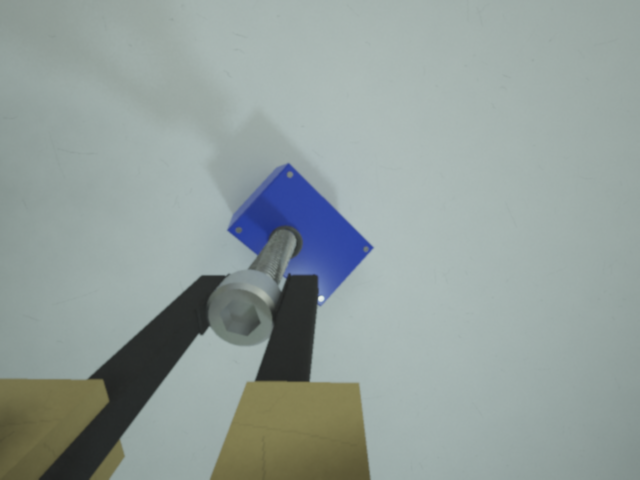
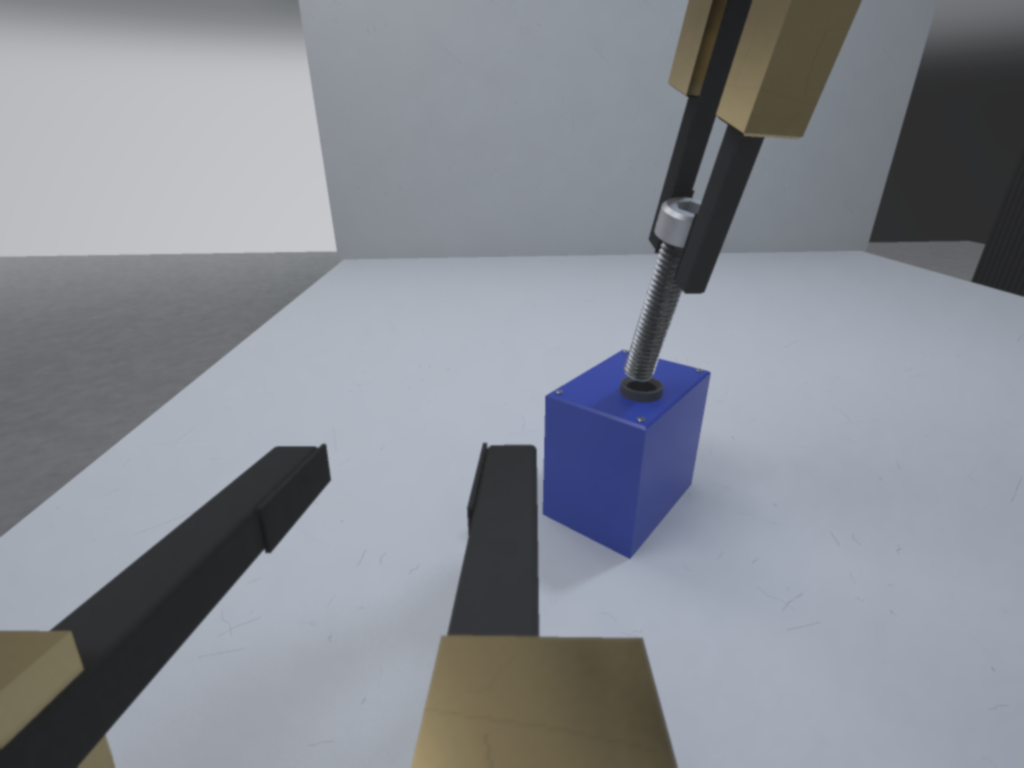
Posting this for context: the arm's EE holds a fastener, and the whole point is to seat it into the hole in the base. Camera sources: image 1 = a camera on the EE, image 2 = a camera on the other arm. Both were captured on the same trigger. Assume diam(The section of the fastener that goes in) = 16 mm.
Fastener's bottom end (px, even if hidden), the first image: [284, 240]
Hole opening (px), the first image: [286, 243]
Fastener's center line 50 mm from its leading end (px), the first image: [267, 270]
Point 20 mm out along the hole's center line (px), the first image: [290, 250]
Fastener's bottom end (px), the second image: [638, 372]
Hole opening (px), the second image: [641, 383]
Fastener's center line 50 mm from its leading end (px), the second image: [664, 292]
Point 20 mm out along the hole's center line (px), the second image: [645, 349]
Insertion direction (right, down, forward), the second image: [0.01, 0.90, 0.43]
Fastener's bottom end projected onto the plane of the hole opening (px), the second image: [636, 385]
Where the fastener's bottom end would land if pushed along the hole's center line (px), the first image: [282, 238]

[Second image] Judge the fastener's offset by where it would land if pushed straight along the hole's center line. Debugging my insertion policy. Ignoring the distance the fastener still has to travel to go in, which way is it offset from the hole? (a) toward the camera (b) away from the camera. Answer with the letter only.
a

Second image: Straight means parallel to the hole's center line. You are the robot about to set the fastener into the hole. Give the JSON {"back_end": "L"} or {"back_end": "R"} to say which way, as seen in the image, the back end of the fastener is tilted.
{"back_end": "R"}

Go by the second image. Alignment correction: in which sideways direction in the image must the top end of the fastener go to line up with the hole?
Left

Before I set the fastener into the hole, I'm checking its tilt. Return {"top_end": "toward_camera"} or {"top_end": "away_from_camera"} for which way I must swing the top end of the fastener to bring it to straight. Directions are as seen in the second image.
{"top_end": "away_from_camera"}

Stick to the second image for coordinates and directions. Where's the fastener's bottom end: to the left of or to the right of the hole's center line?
Left

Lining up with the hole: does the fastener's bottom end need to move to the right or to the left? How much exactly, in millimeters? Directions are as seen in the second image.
Right, 3 mm

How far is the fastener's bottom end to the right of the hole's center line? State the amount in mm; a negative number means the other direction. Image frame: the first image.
-2
